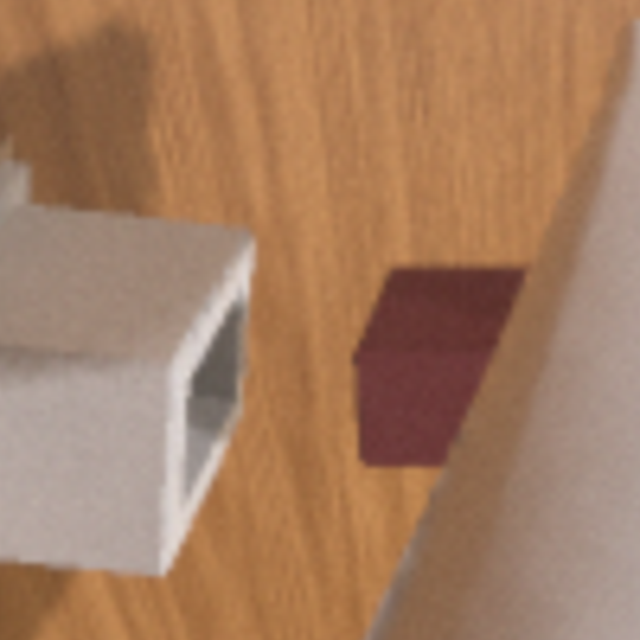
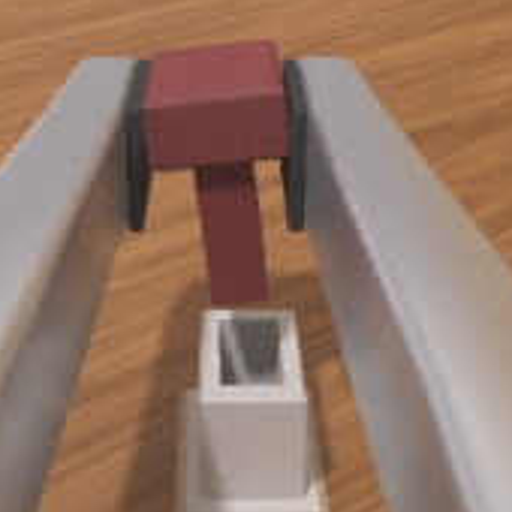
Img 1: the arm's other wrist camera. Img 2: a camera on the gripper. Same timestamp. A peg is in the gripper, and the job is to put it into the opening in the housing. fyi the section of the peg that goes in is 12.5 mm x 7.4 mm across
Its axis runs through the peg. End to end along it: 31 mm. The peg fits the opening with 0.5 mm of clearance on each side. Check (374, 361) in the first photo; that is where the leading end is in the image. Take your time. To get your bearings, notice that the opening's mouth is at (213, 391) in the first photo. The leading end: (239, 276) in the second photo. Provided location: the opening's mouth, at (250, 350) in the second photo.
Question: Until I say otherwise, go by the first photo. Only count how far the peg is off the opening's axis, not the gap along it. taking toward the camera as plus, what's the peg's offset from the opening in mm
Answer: -2 mm
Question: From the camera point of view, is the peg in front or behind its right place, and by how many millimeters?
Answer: Behind, 2 mm
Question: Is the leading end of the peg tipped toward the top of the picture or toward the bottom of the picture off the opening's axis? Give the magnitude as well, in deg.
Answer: 5.7° down
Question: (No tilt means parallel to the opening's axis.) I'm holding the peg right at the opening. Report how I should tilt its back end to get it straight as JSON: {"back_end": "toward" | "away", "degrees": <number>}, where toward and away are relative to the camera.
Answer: {"back_end": "away", "degrees": 4.3}
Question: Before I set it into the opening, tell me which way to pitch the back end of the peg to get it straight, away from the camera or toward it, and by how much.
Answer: Away from the camera by 4.3°
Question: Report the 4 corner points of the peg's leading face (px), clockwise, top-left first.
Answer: (389, 265), (394, 370), (358, 465), (351, 351)
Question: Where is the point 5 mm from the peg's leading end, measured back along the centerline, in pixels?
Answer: (454, 361)
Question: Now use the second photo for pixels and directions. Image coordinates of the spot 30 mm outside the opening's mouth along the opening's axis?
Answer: (252, 148)
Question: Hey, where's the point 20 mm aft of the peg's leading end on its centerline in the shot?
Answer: (222, 145)
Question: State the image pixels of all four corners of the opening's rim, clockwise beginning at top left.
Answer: (218, 318), (277, 318), (285, 385), (219, 385)
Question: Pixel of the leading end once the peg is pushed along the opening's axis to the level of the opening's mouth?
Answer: (239, 334)
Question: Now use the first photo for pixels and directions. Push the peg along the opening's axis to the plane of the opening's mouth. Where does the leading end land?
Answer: (228, 345)
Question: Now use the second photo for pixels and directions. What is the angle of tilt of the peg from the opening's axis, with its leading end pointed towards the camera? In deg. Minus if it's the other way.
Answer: -1.3
